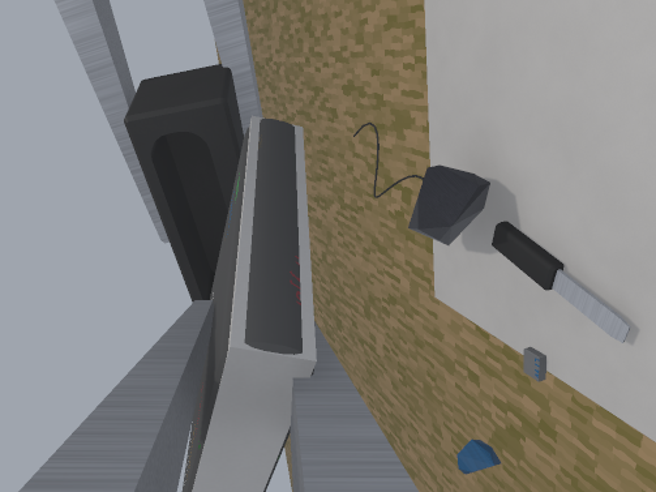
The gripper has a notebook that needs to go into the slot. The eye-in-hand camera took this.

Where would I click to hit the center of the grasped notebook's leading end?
[250, 229]

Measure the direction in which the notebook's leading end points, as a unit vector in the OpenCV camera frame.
[0.02, -0.65, 0.76]

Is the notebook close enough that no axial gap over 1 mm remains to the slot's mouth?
No

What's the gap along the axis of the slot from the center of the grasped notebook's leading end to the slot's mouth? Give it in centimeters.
1.50 cm

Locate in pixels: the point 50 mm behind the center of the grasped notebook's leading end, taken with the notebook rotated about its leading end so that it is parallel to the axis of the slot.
[246, 333]

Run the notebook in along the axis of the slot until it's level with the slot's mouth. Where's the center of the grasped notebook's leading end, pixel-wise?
[251, 205]

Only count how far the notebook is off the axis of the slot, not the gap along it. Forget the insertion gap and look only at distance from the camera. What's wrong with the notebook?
Too close to the camera.

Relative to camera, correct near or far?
Far

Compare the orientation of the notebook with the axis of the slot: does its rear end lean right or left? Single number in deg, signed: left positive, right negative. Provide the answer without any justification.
1

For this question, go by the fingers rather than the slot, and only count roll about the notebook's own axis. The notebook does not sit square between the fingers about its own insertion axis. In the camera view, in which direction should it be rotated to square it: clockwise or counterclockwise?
Counterclockwise

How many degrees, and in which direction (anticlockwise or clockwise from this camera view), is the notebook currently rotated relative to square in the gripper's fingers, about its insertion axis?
12°, clockwise

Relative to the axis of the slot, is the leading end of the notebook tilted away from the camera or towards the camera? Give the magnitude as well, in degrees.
0°

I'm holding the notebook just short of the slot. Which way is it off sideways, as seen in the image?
Right.

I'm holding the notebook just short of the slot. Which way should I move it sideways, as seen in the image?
Left.

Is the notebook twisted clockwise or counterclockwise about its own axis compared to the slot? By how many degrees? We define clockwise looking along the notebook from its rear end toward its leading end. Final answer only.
Clockwise, 24°

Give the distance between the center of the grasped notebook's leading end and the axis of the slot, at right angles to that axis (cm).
2.15 cm
